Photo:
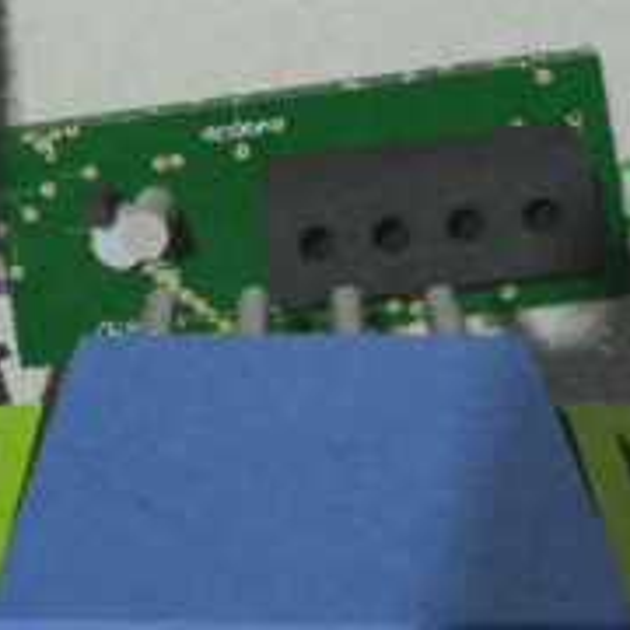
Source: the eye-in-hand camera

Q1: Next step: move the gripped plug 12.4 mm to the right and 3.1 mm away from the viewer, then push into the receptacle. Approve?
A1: Not yet. Swing the gripped plug's tail end 3° to the left and 2° toward the viewer, pivoting on its leading end. Roll it 8° anticlockwise, as seen from its tail end. Then make that move, and push it straight in.
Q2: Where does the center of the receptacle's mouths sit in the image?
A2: (429, 233)
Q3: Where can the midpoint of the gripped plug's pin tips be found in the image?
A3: (300, 304)
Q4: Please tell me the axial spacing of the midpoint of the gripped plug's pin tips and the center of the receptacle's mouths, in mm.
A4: 22.5
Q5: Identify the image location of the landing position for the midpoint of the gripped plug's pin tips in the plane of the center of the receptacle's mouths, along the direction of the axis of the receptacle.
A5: (311, 204)
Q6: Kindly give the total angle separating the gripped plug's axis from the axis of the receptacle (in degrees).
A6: 4
